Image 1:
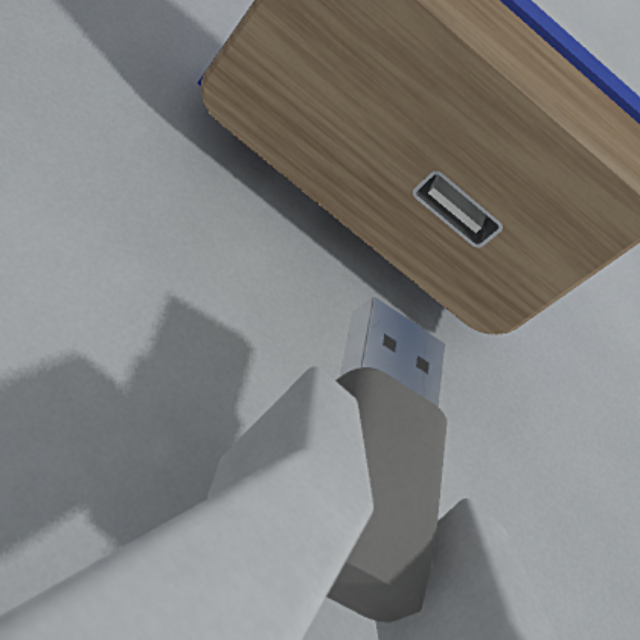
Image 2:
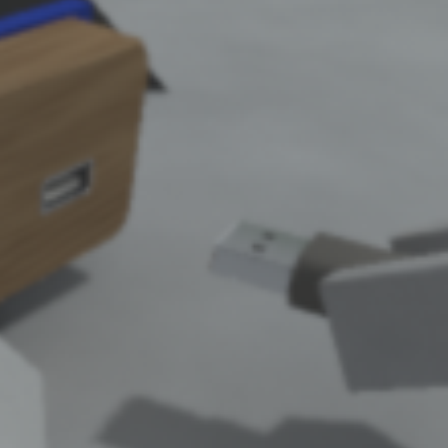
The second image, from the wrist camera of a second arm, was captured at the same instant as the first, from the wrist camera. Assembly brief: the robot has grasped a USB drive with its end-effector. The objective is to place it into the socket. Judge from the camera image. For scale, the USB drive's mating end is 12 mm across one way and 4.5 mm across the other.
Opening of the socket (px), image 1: (457, 209)
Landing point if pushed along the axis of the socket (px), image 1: (456, 196)
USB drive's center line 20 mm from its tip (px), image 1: (379, 459)
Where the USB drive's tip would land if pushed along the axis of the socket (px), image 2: (61, 180)
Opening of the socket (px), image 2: (66, 186)
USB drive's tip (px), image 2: (223, 245)
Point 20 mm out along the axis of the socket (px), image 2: (167, 227)
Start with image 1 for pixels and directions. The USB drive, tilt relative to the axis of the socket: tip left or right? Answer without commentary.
Left
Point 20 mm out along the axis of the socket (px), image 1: (423, 289)
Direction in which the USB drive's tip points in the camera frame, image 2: [-0.87, -0.30, 0.38]
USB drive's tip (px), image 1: (399, 327)
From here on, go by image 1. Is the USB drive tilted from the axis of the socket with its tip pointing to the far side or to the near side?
Near side
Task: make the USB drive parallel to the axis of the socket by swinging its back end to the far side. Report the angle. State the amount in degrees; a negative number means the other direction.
-5
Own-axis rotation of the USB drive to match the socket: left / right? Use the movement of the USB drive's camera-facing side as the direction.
Left
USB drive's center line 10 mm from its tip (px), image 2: (288, 264)
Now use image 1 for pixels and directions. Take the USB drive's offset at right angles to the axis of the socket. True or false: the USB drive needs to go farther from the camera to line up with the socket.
True
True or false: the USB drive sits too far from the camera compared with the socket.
False
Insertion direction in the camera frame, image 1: [0.36, -0.62, 0.70]
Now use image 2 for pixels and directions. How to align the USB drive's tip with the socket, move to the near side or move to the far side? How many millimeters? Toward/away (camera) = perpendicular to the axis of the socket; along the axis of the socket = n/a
2.2 mm to the far side
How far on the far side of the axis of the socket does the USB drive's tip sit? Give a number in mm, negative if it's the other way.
-2.2
